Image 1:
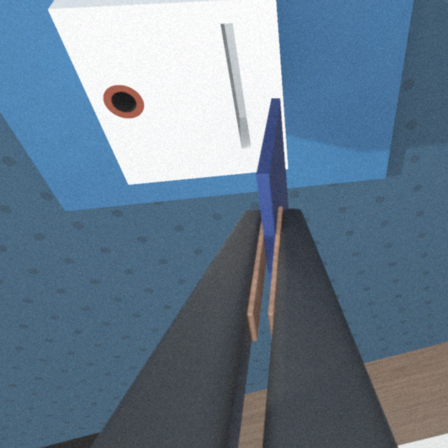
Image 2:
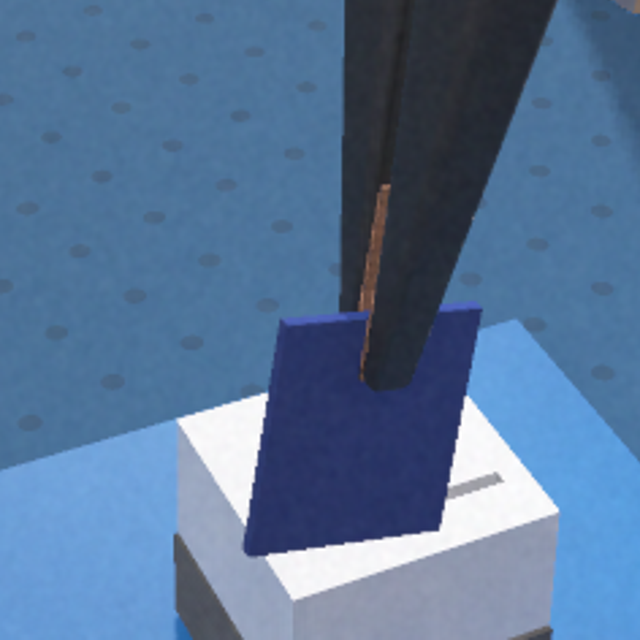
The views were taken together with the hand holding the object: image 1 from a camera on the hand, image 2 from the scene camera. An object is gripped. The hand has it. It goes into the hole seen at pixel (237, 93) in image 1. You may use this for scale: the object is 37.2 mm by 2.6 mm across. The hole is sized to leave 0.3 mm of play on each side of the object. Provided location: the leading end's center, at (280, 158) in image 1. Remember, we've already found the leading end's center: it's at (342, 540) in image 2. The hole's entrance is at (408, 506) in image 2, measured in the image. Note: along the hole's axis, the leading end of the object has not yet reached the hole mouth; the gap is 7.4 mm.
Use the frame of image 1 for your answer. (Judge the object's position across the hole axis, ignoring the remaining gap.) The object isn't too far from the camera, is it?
Yes, it is.
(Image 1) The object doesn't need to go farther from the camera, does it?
No, it doesn't.
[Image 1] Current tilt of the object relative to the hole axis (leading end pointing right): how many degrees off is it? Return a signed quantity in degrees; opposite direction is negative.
+7
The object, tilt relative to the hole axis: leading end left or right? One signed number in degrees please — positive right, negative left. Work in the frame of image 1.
+7
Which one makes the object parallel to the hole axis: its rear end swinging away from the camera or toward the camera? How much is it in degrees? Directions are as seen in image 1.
away, 12°
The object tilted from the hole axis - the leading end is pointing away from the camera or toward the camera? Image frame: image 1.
away
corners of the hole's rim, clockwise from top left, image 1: (219, 23), (232, 22), (251, 148), (241, 149)
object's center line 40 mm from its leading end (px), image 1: (272, 239)
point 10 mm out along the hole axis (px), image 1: (238, 113)
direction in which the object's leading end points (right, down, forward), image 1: [-0.03, -0.61, 0.79]
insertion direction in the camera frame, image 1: [-0.16, -0.75, 0.64]
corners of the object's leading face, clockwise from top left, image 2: (241, 550), (432, 523), (440, 531), (248, 558)
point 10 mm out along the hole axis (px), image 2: (411, 463)
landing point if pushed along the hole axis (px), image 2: (341, 573)
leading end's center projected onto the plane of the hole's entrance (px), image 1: (278, 144)
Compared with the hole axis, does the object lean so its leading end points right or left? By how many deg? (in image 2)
left, 7°
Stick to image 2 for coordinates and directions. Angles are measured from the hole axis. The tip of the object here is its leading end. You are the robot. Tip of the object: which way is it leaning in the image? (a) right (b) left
b
